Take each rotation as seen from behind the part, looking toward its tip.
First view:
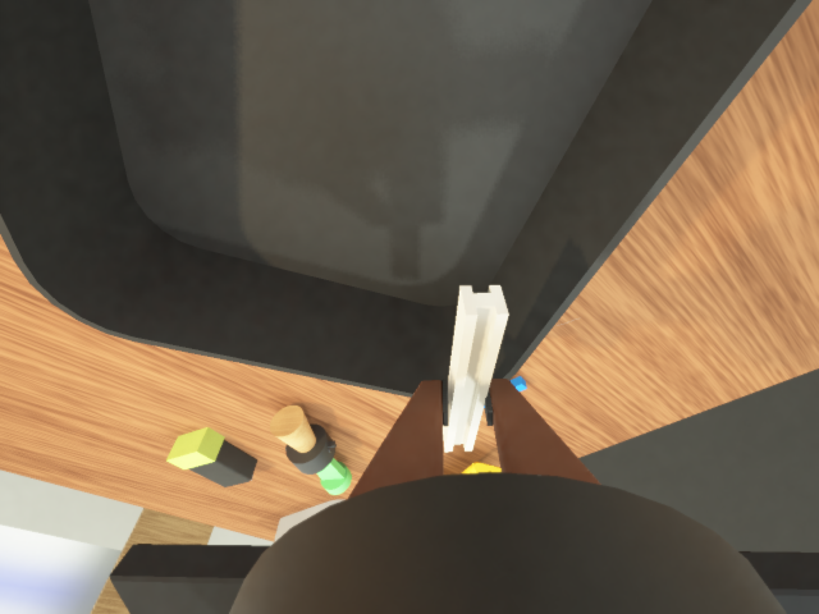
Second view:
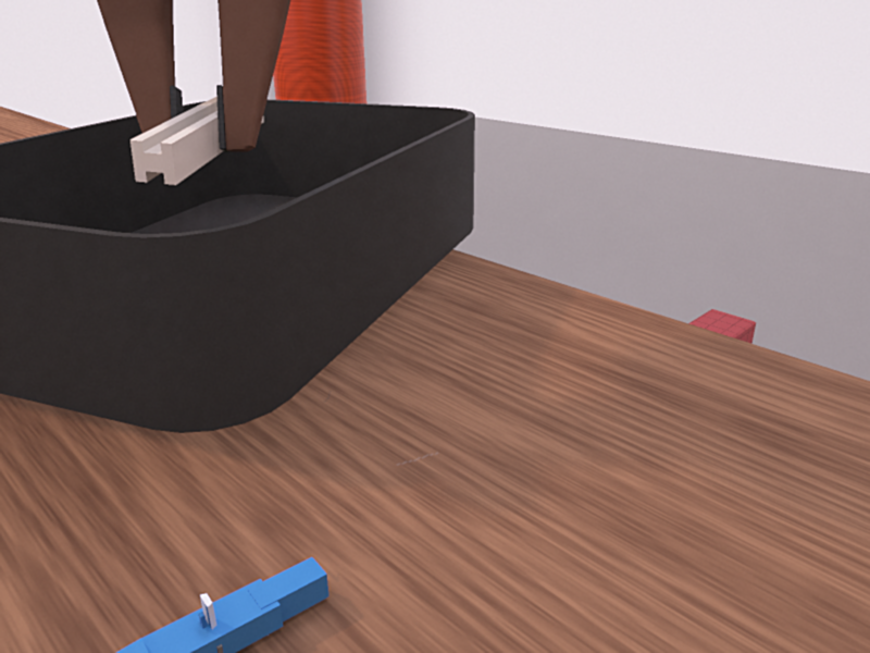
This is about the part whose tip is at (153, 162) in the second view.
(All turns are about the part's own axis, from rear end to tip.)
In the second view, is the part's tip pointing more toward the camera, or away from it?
Toward
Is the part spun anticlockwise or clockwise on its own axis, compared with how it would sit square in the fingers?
Anticlockwise
